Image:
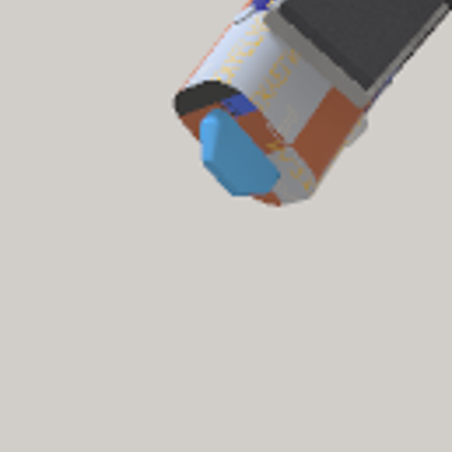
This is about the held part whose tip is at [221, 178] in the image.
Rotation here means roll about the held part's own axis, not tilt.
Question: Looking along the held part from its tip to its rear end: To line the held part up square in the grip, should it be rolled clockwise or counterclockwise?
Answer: Counterclockwise

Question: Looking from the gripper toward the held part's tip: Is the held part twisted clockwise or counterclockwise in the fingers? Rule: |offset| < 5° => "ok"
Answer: Counterclockwise

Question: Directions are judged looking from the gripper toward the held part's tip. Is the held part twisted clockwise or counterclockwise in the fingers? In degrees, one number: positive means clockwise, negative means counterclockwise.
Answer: -20

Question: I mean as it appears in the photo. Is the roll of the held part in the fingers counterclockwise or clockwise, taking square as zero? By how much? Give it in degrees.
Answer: 20° clockwise
